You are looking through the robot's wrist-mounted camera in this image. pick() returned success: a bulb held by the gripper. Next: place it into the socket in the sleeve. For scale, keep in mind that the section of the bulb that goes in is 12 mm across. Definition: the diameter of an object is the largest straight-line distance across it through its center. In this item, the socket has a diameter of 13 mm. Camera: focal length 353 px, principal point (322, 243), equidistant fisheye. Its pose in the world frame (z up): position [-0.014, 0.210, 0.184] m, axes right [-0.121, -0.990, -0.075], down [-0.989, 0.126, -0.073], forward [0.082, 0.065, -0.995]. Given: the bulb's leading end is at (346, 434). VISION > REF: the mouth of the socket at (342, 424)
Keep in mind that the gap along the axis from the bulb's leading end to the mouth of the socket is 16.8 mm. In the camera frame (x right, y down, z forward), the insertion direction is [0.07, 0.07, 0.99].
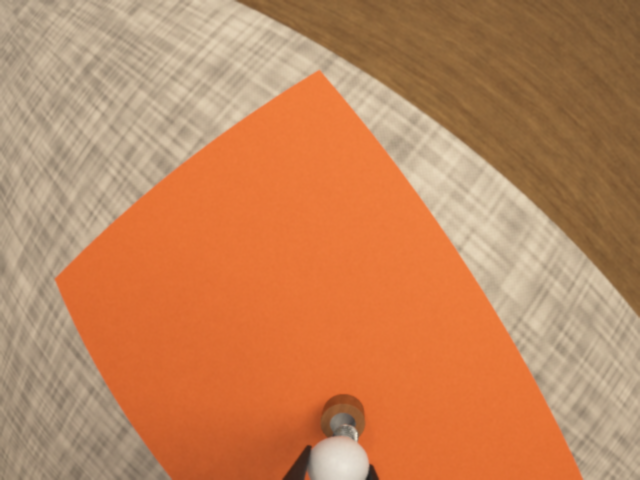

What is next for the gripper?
Swing the bulb's rear end 6° to the right and 3° toward the viewer, pivoting on its leading end. Move the bulb 1.7 mm to the left and 2.2 mm away from the viewer. Then push it straight in.
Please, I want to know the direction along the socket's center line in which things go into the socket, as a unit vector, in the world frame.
[0.00, 0.00, -1.00]
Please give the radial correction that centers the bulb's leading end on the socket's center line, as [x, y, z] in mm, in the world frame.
[-1.9, 2.0, 0.0]
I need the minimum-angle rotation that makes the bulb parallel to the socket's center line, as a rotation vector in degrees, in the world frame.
[7, 2, 0]
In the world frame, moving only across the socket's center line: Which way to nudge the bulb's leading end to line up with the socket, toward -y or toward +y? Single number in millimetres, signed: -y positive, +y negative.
-2.0
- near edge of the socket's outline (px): (343, 412)
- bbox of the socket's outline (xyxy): [330, 412, 355, 435]
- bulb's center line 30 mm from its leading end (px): (336, 470)
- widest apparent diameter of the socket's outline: 26 px
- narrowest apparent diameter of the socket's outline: 22 px
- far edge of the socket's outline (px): (342, 435)
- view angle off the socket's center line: 25°
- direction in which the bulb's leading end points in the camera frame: [0.18, 0.03, 0.98]
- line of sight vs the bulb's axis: 30°
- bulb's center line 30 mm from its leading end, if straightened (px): (345, 468)
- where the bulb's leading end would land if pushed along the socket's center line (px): (346, 420)
